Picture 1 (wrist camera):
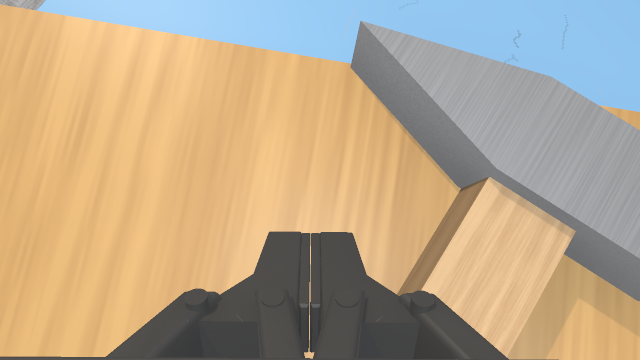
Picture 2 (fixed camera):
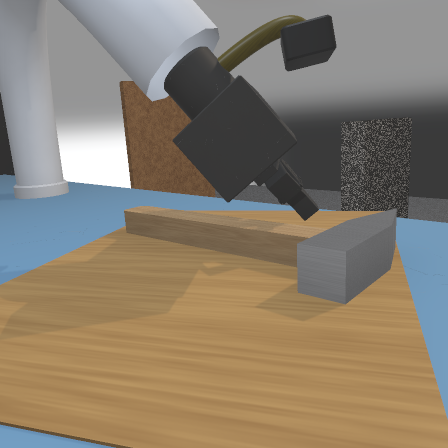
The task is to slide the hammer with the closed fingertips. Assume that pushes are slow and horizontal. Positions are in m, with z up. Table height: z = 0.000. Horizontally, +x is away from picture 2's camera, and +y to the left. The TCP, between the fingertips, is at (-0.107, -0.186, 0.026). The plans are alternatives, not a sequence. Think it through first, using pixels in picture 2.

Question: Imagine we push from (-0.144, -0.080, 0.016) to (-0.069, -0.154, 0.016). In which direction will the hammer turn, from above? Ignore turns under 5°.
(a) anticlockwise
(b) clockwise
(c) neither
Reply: Center of mass: (336, 248)
Path: (178, 244) to (268, 216)
Looking along the push, its line passes 0.099 m left of the center of mass.
Pushing on the left turns it clockwise.
Answer: b

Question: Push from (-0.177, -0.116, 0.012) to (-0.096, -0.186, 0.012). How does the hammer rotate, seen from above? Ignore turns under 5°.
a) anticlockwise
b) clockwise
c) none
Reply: Center of mass: (336, 248)
Path: (227, 260) to (308, 226)
Looking along the push, its line passes 0.054 m left of the center of mass.
Pushing on the left turns it clockwise.
Answer: b

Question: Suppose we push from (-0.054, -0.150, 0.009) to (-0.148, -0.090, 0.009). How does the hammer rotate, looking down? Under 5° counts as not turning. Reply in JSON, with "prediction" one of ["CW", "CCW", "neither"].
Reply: Center of mass: (336, 248)
Path: (262, 221) to (193, 254)
Looking along the push, its line passes 0.098 m right of the center of mass.
Pushing on the right turns it counterclockwise.
Answer: {"prediction": "CCW"}
